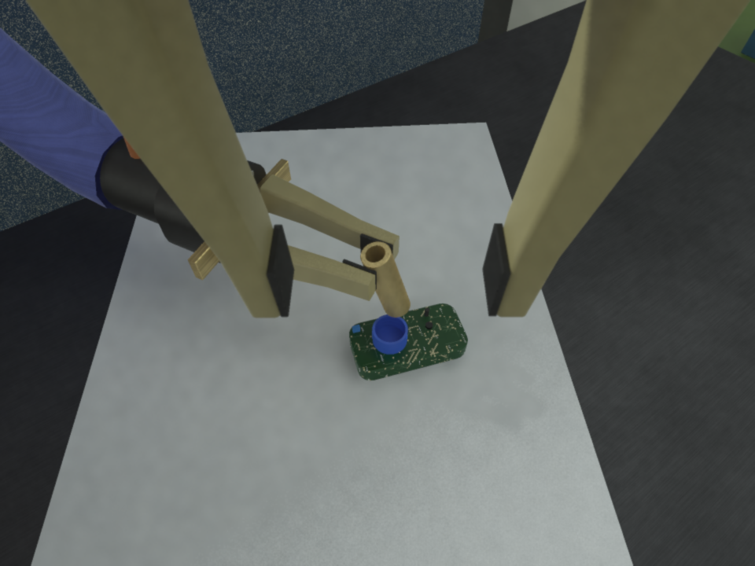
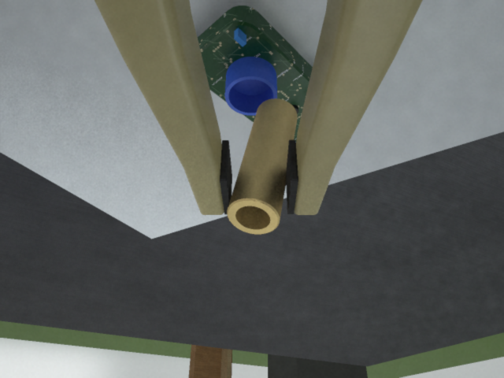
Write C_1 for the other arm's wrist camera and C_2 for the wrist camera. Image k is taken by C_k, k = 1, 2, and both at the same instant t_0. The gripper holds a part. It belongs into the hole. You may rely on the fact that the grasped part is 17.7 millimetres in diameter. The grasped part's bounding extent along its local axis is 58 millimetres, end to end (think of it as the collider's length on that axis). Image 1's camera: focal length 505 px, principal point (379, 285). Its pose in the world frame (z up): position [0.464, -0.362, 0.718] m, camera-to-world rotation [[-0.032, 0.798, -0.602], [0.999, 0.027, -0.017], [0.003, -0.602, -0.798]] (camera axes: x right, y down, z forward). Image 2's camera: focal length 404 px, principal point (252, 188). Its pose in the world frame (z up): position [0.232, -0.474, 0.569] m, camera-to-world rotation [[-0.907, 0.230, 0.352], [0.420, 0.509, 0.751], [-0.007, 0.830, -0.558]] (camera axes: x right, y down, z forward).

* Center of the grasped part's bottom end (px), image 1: (397, 305)
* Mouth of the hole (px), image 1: (390, 329)
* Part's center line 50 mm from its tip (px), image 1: (378, 262)
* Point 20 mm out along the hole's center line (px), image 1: (390, 312)
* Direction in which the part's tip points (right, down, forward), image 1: [0.24, 0.53, 0.82]
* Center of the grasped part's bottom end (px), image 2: (276, 116)
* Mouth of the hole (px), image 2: (251, 96)
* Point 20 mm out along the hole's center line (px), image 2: (250, 130)
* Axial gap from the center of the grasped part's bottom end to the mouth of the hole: 12.5 mm
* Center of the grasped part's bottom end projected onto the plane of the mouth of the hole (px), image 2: (276, 96)
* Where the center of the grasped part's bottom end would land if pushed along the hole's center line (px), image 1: (396, 316)
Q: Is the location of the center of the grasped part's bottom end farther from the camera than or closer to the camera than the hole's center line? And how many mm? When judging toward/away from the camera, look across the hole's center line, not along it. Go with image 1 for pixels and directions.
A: Farther, 10.5 mm
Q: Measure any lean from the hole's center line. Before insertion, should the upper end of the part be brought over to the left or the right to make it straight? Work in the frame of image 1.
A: right
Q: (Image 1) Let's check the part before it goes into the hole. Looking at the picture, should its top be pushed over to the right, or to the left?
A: Right
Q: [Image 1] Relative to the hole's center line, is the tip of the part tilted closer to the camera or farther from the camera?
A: Farther
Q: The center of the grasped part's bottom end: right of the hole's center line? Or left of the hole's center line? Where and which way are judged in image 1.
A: Right
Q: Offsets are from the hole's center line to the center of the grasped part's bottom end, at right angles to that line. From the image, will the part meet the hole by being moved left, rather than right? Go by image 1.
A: Yes
